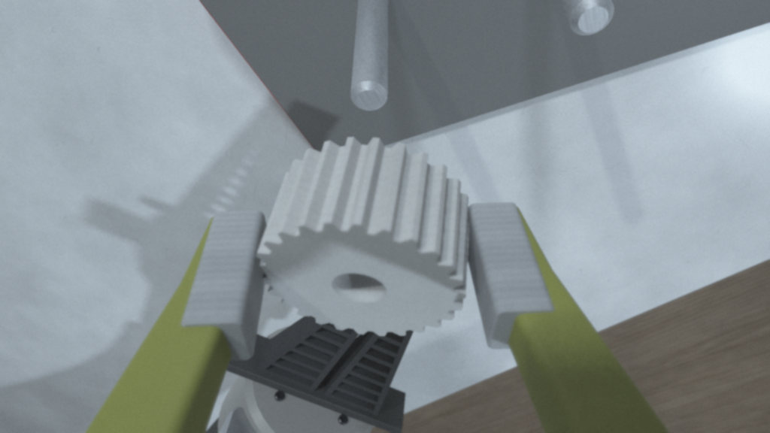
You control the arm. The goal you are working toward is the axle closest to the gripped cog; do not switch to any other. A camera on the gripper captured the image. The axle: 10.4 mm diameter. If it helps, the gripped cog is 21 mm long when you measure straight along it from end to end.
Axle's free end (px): (368,100)
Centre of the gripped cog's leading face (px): (375,206)
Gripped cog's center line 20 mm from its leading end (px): (359,284)
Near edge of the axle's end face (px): (369,90)
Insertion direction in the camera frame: [0.01, -0.79, 0.62]
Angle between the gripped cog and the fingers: 14 degrees
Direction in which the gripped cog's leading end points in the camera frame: [0.14, -0.78, 0.61]
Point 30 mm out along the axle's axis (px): (365,179)
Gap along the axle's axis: 42.2 mm
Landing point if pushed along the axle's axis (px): (378,87)

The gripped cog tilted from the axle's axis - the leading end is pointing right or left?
Right

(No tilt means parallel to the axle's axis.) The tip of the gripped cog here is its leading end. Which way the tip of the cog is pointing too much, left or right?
It points too much to the right.

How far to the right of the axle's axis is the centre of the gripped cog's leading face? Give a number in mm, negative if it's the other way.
2.5

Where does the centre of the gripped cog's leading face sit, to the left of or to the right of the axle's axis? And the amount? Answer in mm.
Right, 2.5 mm

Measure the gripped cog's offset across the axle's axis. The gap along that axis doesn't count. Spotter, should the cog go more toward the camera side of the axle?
No

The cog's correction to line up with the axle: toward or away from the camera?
Away
